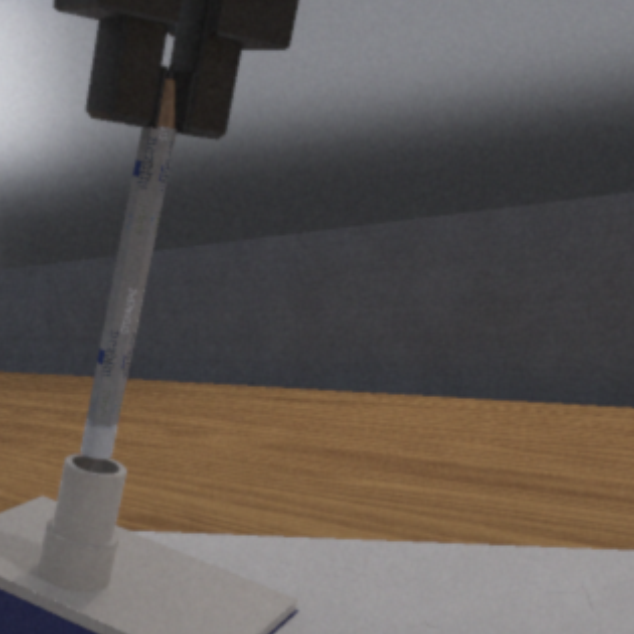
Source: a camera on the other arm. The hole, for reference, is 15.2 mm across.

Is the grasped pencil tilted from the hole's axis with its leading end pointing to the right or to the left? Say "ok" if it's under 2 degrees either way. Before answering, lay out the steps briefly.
Leading end at [95, 456]
50 mm back along its center line: [126, 297]
If it were straight, that would be at [127, 297]
The difference has a component of 0.7 px to the left
At about 3.42 px/mm, that's 0.7 / 3.42 = 0.2 mm
Its rear end leans asin(0.2 / 50) = 0° that way
Answer: ok
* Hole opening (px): [96, 464]
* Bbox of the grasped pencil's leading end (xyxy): [83, 451, 107, 460]
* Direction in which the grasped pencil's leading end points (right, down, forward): [-0.18, 0.92, 0.34]
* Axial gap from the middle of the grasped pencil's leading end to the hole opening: 1.9 mm
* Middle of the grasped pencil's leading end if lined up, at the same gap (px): [97, 458]
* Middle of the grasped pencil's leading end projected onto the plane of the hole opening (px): [94, 462]
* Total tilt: 0 degrees
